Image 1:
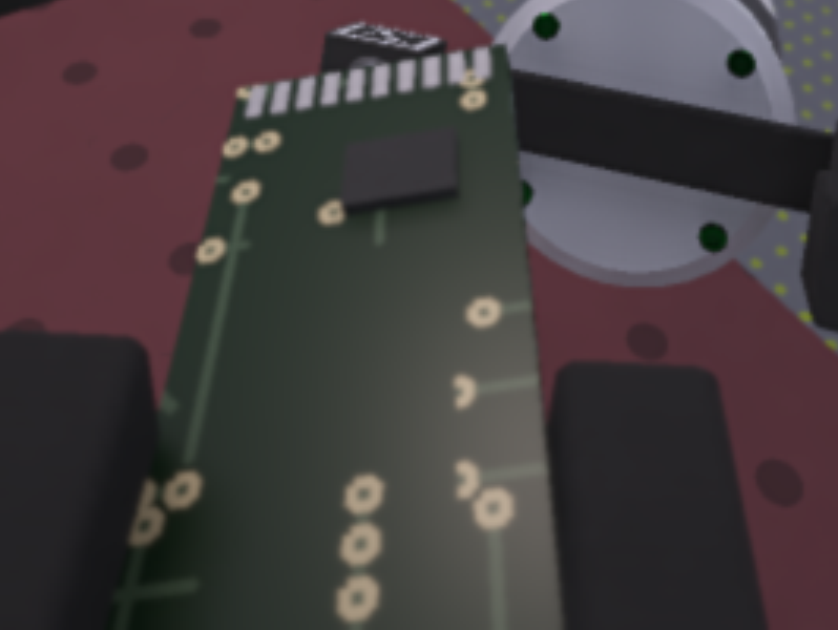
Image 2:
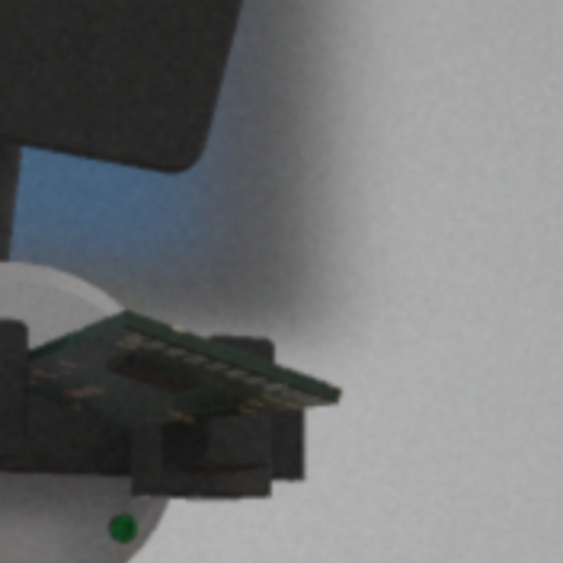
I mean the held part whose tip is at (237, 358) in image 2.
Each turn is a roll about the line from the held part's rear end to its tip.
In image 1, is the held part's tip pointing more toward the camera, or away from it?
Away
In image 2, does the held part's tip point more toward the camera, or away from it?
Toward
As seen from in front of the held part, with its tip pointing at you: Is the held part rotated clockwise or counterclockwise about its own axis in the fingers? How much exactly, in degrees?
Clockwise, 14.4°
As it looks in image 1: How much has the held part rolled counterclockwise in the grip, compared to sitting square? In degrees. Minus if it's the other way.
14.4
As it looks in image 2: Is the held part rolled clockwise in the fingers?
Yes
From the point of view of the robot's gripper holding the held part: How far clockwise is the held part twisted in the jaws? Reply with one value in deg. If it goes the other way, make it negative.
-14.4
